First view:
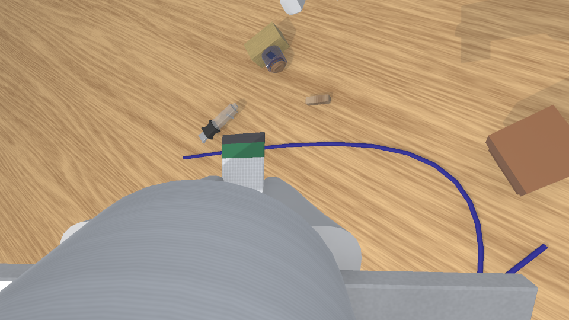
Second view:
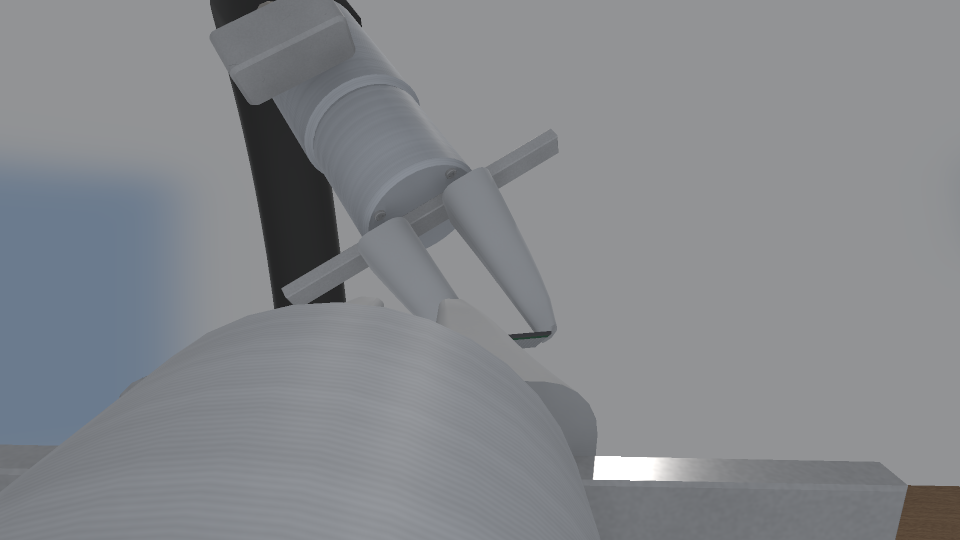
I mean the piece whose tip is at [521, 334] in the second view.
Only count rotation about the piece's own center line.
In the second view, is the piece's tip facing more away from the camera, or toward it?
toward
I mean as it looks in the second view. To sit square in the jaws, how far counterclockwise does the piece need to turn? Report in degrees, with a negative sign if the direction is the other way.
+27
